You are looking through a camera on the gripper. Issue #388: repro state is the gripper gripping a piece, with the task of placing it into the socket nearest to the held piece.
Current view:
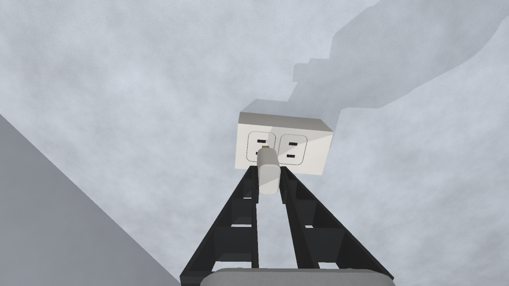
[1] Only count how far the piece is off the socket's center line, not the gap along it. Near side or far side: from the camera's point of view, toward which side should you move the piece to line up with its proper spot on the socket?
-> Near side

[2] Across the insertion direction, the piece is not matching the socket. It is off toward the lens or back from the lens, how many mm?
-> Back from the lens, 3.1 mm.

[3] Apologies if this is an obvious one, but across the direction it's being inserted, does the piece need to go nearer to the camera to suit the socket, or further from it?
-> nearer

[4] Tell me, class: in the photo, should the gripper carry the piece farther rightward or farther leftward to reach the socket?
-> It should carry it farther leftward.

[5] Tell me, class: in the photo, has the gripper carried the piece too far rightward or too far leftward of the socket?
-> It has carried it too far rightward.
